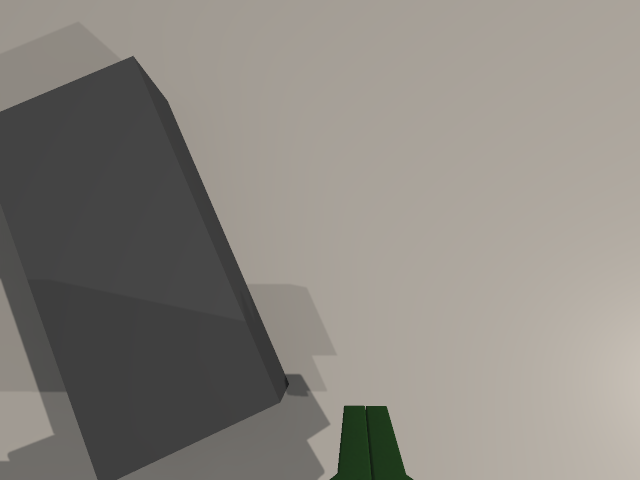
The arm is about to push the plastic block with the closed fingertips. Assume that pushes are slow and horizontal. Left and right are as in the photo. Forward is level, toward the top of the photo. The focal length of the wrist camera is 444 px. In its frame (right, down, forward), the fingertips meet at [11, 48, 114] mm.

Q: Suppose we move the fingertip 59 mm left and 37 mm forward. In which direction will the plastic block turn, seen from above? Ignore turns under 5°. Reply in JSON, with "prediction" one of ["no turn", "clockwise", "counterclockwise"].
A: {"prediction": "clockwise"}

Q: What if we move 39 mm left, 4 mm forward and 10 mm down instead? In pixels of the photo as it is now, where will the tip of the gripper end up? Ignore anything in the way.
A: [223, 400]

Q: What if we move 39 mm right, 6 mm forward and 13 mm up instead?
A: [541, 415]

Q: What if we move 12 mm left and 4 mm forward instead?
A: [315, 409]

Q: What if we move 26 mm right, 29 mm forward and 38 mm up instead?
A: [522, 314]
